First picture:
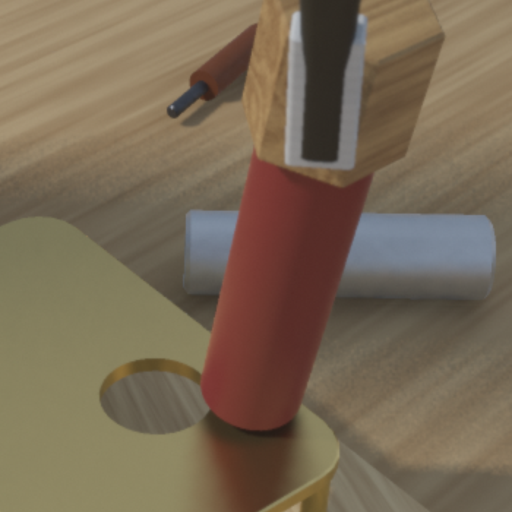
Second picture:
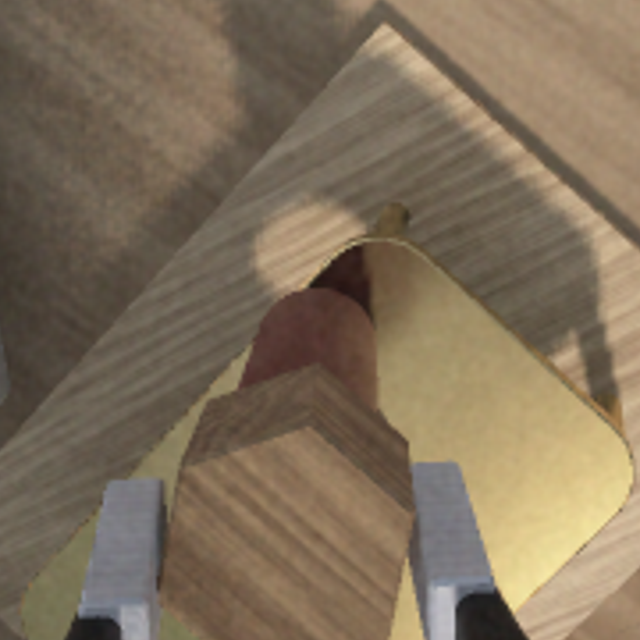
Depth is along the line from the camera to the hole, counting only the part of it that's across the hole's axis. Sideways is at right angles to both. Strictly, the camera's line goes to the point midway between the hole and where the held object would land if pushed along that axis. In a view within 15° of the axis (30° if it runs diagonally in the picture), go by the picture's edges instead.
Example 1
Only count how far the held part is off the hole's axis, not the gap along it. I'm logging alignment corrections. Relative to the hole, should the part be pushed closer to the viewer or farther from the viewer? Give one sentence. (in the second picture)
It should be pushed farther from the viewer.

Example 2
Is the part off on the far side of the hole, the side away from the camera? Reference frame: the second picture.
No

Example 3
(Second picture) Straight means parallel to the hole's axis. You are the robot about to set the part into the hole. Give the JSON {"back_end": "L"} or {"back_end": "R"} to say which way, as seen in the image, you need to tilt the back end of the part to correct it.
{"back_end": "L"}

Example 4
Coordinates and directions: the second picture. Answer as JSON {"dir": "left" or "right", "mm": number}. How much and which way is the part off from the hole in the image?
{"dir": "left", "mm": 7.9}

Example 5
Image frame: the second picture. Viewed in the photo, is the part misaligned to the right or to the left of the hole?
Left

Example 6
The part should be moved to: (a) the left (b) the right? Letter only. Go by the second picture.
b

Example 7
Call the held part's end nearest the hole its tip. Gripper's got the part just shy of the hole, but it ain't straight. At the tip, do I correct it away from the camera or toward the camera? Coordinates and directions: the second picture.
Toward

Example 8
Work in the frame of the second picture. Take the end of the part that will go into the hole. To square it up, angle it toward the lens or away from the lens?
Toward the lens
